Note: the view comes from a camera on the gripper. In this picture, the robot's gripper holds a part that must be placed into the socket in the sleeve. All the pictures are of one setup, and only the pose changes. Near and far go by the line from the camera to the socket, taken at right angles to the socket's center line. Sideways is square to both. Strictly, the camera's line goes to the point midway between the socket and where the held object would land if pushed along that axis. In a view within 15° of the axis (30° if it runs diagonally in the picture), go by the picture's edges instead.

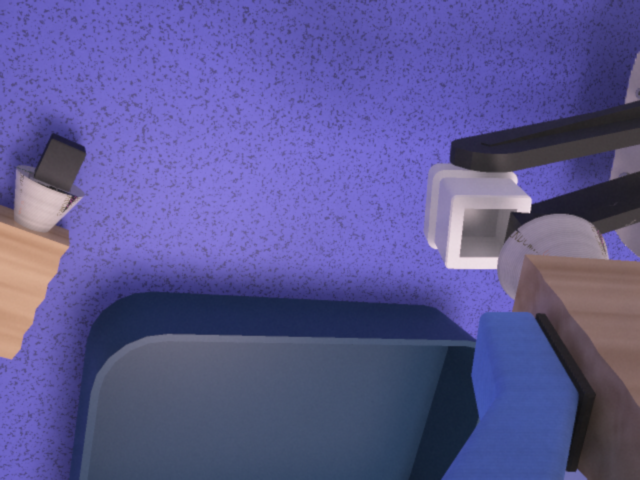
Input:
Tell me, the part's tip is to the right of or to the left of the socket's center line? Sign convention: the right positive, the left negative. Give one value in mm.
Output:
5.5
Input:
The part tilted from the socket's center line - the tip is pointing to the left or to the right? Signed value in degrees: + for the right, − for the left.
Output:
0
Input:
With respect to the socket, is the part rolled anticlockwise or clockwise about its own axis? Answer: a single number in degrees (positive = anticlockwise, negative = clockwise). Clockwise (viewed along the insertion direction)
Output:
-3
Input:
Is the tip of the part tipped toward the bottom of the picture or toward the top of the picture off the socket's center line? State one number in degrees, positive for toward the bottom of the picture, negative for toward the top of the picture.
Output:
-2
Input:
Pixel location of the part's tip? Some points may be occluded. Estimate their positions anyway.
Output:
(529, 235)
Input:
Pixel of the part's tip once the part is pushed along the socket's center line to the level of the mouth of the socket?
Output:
(513, 217)
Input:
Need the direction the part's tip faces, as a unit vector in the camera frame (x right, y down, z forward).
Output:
[-0.02, -0.40, 0.92]

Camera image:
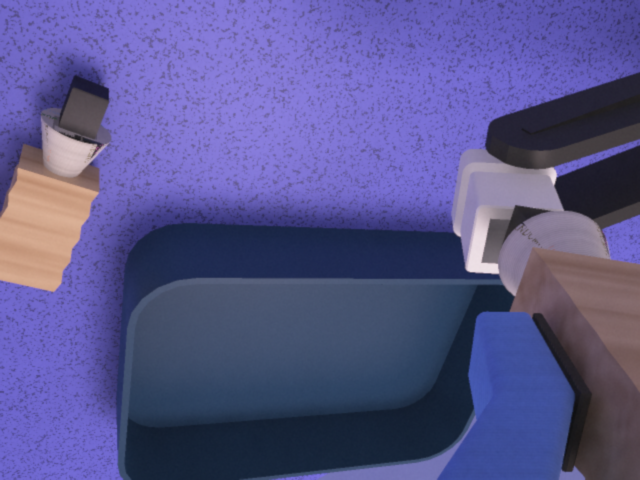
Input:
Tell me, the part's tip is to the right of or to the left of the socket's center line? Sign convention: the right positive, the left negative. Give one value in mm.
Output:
4.1
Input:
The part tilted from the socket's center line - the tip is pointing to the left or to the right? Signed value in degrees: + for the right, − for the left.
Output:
-10
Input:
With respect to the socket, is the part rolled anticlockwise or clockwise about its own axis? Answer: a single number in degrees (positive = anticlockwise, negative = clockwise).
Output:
-9
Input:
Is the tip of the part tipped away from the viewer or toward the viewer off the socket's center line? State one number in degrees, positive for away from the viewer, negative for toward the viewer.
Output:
9
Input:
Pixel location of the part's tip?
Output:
(531, 230)
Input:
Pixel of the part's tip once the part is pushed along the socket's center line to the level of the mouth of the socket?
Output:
(529, 225)
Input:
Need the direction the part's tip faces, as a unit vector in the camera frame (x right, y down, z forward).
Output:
[-0.01, -0.42, 0.91]

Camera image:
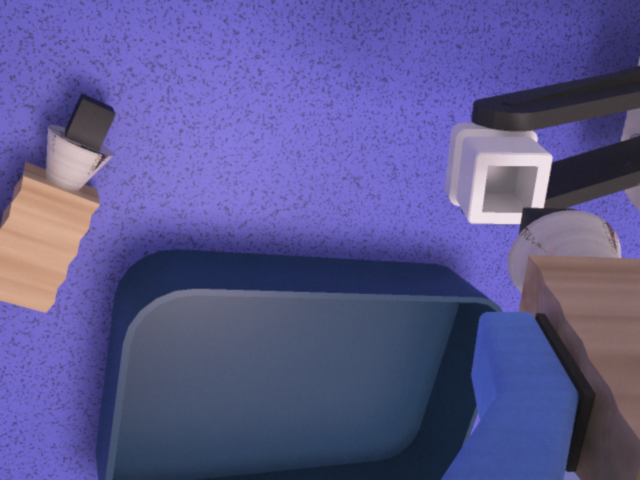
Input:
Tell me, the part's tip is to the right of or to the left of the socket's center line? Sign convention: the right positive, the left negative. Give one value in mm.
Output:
1.2
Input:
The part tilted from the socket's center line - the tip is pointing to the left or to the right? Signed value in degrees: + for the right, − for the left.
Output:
3
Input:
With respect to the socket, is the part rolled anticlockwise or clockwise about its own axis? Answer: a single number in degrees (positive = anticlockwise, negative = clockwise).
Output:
0
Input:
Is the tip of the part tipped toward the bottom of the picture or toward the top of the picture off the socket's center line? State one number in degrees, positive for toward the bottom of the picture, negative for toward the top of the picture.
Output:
0
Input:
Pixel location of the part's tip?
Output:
(543, 230)
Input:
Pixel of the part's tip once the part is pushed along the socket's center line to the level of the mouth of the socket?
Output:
(513, 193)
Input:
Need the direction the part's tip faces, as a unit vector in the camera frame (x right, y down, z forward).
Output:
[0.04, -0.43, 0.90]

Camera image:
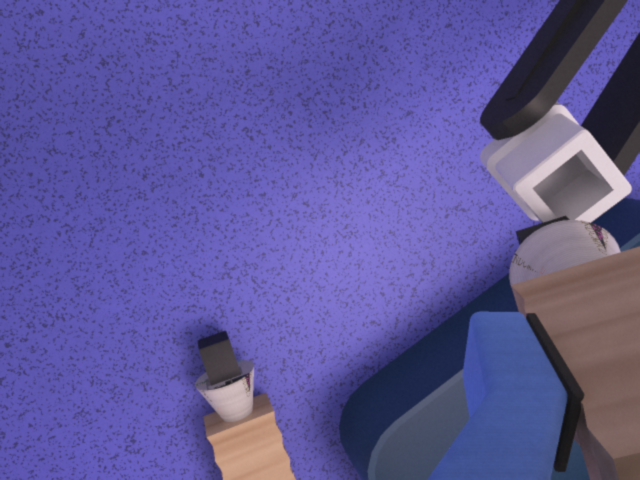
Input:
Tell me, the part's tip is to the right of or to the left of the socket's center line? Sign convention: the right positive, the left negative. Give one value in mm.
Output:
-11.6
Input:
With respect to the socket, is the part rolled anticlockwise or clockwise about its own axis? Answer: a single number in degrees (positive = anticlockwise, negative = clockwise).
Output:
-23
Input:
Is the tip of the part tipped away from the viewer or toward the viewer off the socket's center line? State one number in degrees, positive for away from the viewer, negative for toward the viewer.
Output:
6
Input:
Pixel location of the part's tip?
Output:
(545, 244)
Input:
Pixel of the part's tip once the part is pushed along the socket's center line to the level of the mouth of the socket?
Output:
(543, 242)
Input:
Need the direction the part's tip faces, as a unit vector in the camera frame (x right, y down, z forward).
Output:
[0.06, -0.35, 0.93]

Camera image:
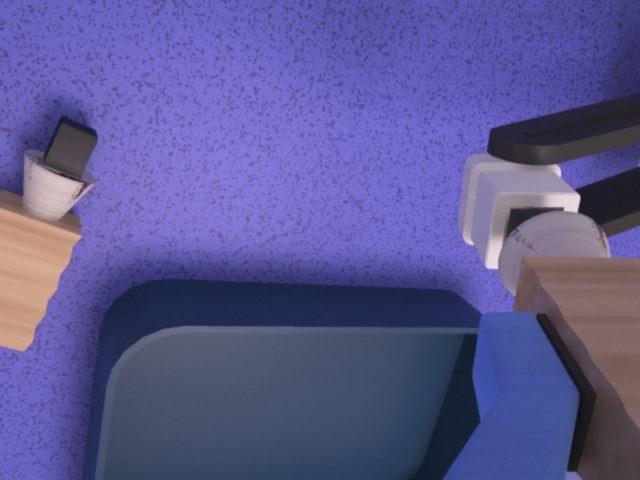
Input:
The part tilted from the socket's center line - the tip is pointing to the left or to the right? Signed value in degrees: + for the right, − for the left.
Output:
0
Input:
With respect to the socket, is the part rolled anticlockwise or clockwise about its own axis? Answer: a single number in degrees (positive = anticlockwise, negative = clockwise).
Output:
0
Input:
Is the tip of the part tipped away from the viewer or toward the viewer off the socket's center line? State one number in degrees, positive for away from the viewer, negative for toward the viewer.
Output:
0
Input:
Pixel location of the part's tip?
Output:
(531, 230)
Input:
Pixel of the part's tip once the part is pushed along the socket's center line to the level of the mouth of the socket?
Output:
(526, 224)
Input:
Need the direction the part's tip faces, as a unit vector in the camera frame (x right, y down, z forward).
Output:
[-0.01, -0.42, 0.91]
